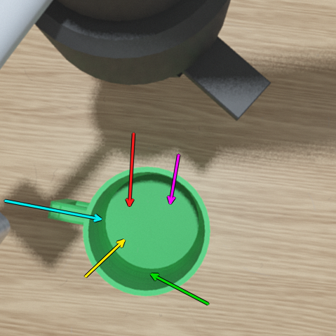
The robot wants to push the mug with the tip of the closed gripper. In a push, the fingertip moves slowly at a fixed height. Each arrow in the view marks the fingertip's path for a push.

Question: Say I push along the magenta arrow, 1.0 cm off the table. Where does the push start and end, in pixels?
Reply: From [178, 155] to [170, 202]

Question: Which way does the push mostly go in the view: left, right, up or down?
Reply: down

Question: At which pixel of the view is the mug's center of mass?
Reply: [142, 222]

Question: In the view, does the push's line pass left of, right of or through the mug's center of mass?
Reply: Right of it

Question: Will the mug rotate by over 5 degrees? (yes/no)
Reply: yes
